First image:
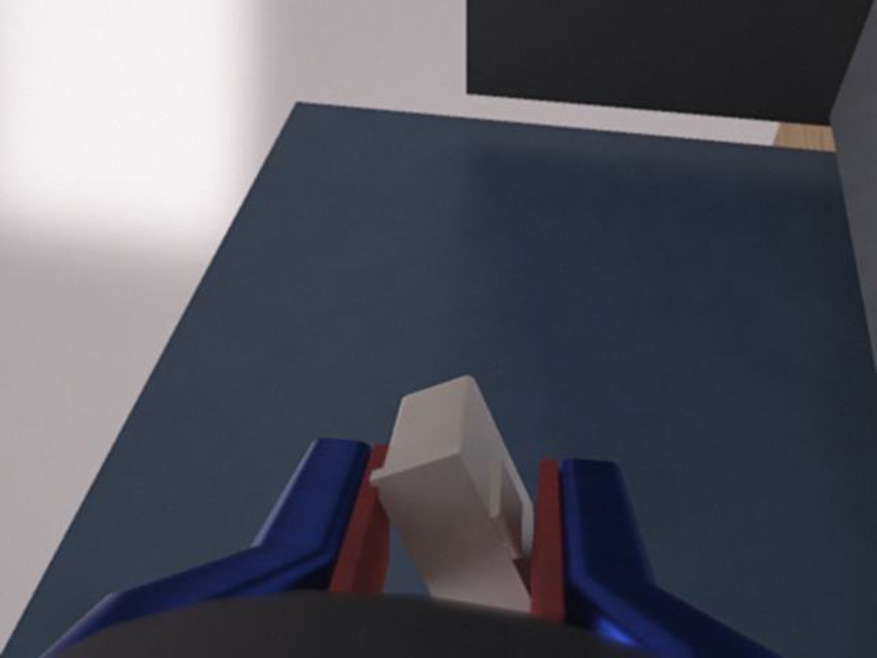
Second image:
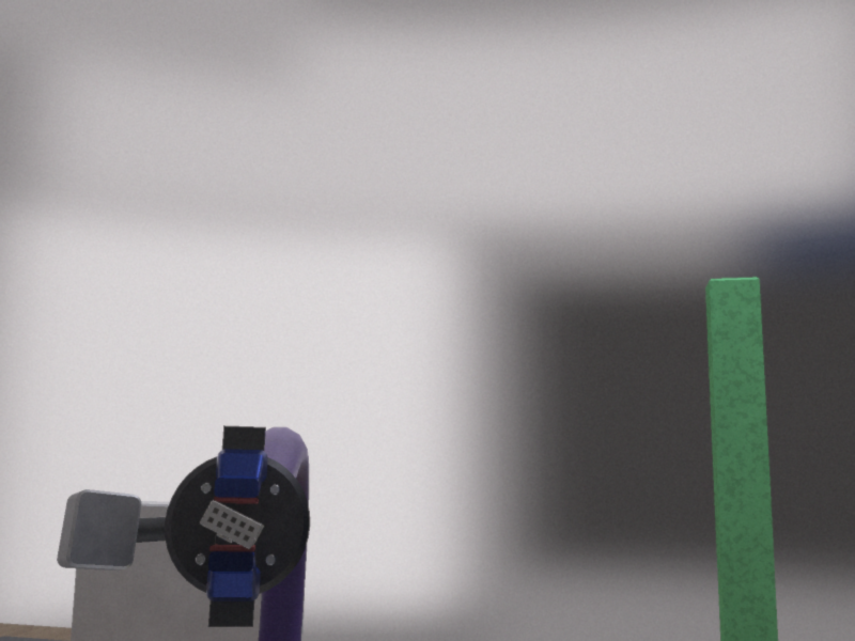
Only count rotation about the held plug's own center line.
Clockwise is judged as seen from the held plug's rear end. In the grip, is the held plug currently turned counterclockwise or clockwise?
counterclockwise
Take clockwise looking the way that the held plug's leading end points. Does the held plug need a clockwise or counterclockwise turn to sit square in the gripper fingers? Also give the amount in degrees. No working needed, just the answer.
25° clockwise
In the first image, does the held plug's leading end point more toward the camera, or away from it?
away
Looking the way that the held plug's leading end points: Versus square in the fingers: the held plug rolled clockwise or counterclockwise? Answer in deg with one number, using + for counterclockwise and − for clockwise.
+25
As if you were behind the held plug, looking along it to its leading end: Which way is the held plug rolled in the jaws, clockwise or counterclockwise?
counterclockwise
